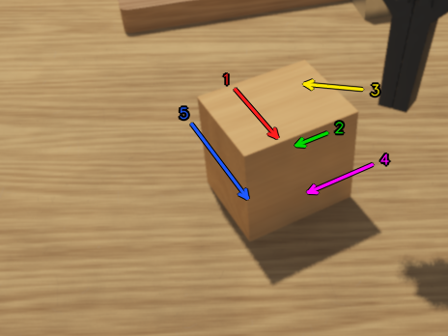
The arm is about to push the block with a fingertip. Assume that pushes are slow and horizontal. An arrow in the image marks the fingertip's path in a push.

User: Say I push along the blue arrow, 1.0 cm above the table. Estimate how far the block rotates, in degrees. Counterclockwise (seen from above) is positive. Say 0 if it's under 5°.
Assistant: 26

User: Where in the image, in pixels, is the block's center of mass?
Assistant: (277, 149)

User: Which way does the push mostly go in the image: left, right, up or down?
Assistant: down
